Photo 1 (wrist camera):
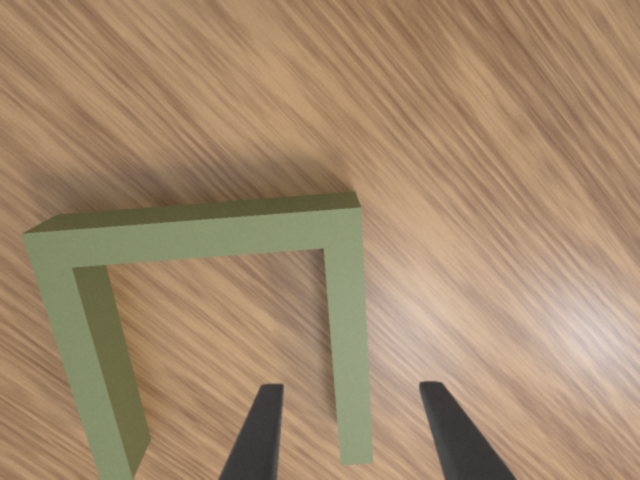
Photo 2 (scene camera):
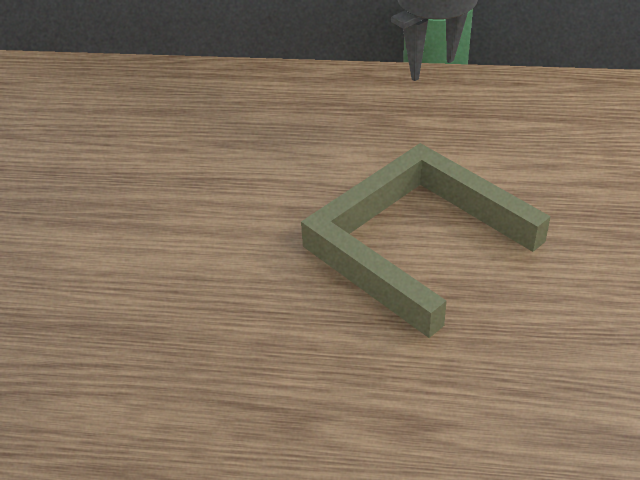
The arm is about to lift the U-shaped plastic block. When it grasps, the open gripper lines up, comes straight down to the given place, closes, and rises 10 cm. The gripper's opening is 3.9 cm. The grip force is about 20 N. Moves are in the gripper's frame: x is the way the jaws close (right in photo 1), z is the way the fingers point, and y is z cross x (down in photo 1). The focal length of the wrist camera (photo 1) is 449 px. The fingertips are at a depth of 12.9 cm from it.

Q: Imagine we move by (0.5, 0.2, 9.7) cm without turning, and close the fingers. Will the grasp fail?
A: Yes

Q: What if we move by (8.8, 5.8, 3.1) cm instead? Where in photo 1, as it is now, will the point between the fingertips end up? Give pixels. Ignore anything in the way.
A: (562, 454)

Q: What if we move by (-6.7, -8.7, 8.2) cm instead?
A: (168, 70)

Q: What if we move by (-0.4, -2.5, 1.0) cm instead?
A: (336, 294)

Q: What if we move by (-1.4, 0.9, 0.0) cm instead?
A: (304, 414)

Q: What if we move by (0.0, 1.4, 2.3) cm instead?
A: (345, 377)

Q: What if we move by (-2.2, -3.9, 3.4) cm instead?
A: (277, 223)

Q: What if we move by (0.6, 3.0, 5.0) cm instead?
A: (354, 368)
